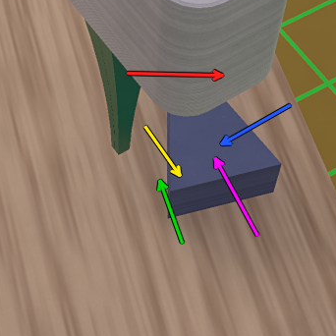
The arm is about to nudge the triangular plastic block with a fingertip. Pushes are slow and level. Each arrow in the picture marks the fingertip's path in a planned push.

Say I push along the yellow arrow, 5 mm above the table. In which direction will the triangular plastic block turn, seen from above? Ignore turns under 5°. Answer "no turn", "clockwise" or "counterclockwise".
counterclockwise
